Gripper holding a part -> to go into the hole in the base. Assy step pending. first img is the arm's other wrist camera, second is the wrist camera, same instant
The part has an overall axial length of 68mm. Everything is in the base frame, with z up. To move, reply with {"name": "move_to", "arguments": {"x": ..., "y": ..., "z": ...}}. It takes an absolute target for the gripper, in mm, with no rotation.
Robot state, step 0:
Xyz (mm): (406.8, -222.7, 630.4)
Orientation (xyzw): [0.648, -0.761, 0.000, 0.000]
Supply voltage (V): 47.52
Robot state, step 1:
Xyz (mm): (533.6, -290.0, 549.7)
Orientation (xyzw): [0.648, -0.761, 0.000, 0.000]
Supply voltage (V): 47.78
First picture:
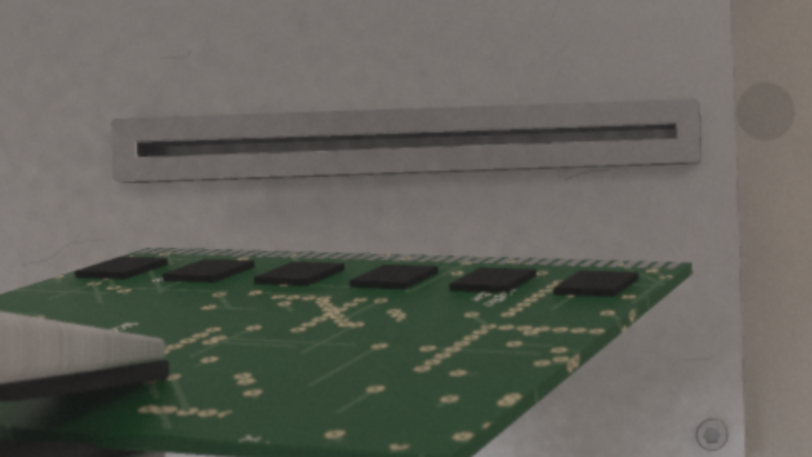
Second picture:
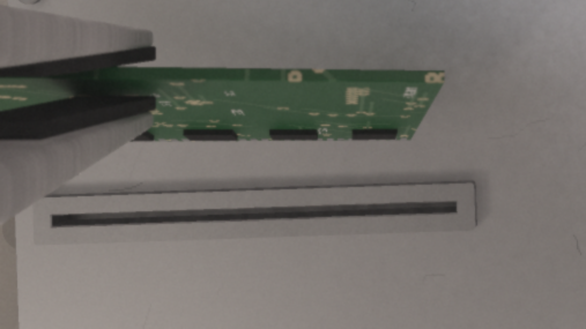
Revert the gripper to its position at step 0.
{"name": "move_to", "arguments": {"x": 406.8, "y": -222.7, "z": 630.4}}
